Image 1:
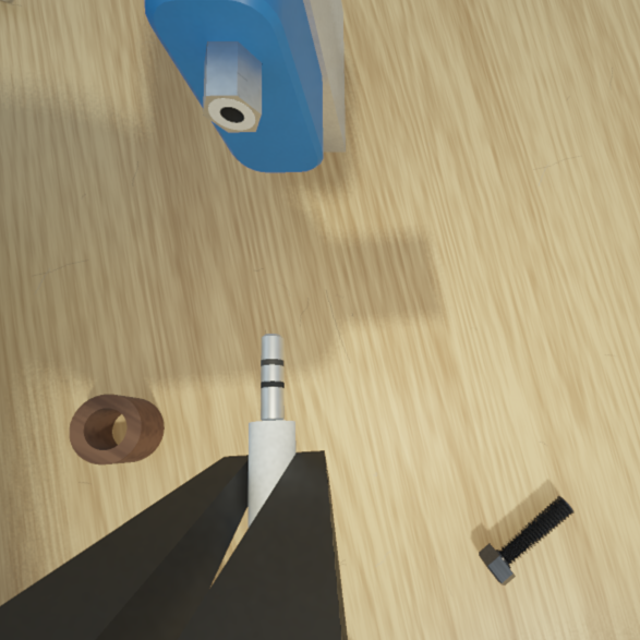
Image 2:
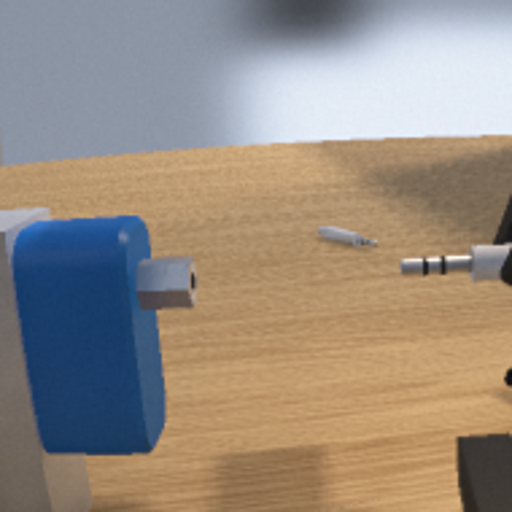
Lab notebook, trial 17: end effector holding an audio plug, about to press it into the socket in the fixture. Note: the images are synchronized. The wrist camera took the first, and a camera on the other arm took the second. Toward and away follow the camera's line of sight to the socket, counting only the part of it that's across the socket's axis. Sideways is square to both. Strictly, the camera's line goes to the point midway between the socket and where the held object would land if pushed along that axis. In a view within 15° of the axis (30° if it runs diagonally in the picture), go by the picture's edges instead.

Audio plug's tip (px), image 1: [272, 335]
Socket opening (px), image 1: [232, 114]
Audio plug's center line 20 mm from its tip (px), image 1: [272, 461]
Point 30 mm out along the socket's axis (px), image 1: [228, 282]
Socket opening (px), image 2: [193, 282]
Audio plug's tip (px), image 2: [400, 267]
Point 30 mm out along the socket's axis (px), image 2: [354, 277]
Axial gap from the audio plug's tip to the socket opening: 38.9 mm
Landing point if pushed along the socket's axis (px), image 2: [199, 274]
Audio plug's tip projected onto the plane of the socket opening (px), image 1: [273, 115]
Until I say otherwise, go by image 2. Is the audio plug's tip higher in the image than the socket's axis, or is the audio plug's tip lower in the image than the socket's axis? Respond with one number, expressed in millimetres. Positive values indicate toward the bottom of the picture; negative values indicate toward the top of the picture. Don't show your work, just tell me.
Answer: -1.5
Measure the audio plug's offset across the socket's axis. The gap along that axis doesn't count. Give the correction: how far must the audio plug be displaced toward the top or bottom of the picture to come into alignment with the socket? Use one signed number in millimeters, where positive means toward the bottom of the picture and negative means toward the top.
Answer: +1.5 mm
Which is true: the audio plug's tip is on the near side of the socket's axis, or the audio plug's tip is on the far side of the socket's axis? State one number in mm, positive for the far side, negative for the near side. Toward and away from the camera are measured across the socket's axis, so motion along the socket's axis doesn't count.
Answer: 6.8
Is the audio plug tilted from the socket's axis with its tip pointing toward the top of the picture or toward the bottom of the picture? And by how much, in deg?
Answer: Down, 2 degrees
